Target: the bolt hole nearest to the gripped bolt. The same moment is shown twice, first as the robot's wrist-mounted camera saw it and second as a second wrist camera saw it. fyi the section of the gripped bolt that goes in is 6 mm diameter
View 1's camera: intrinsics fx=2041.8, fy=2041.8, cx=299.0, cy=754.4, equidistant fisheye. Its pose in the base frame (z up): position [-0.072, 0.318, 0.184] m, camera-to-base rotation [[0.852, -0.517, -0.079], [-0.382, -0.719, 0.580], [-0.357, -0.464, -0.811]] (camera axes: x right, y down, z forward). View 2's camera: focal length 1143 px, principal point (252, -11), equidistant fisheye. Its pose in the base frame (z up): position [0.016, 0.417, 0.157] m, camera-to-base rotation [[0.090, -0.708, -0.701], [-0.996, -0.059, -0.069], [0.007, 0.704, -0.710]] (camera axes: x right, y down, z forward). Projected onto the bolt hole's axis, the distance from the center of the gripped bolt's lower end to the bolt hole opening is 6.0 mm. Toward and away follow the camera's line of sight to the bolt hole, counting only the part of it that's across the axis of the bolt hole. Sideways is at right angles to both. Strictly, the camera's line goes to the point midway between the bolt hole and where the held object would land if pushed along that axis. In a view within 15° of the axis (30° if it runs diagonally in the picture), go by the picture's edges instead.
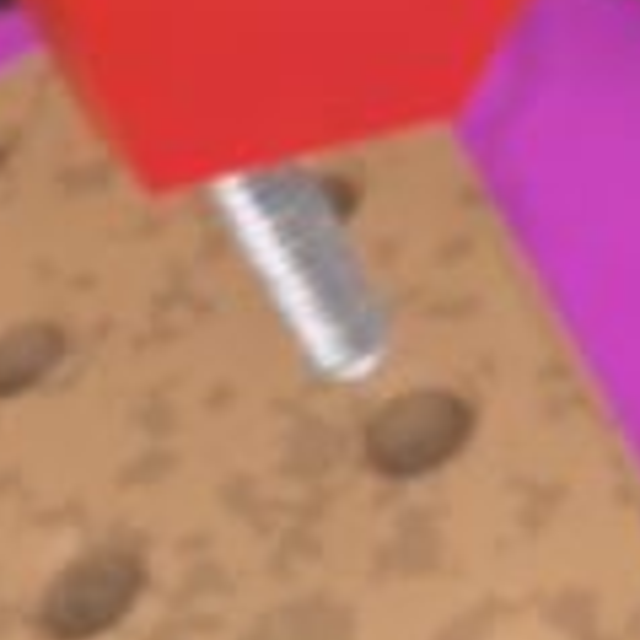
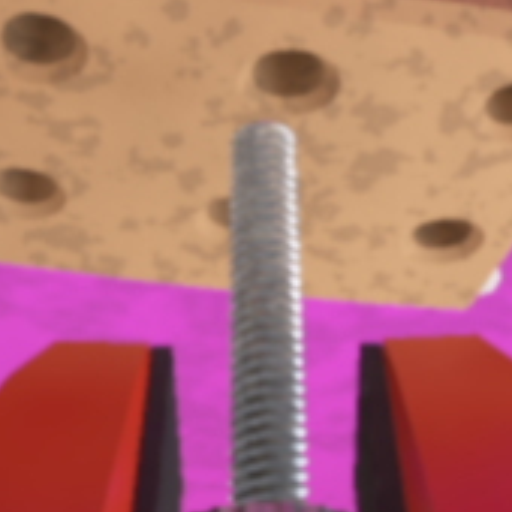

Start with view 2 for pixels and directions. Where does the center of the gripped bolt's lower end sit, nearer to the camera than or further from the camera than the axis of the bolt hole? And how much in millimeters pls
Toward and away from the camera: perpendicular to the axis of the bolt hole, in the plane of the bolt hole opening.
0.6 mm further
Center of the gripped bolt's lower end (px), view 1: (349, 344)
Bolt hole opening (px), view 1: (408, 418)
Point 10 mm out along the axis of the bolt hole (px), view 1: (356, 321)
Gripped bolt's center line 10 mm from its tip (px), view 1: (292, 241)
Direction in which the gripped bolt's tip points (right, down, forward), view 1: [0.36, 0.46, 0.81]
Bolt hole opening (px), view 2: (289, 83)
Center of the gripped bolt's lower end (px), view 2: (262, 138)
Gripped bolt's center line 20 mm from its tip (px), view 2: (265, 331)
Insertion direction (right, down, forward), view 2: [-0.01, -0.70, 0.71]
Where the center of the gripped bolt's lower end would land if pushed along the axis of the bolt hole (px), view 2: (261, 88)
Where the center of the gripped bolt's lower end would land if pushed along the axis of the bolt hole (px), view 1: (380, 401)
